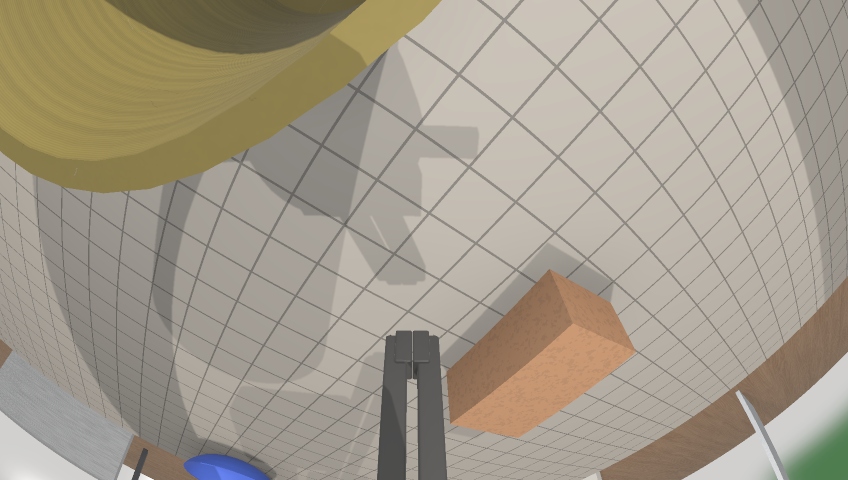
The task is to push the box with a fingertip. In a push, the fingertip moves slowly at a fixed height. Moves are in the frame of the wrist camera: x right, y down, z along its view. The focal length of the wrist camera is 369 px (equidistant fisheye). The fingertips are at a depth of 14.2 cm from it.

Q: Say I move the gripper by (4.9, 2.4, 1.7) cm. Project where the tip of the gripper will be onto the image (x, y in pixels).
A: (520, 376)

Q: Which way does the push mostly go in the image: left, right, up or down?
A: right

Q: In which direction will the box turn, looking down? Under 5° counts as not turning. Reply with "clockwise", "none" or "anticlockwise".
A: none

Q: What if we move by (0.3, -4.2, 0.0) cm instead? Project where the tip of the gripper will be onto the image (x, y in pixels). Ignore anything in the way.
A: (418, 233)

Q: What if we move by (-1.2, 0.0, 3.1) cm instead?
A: (390, 322)
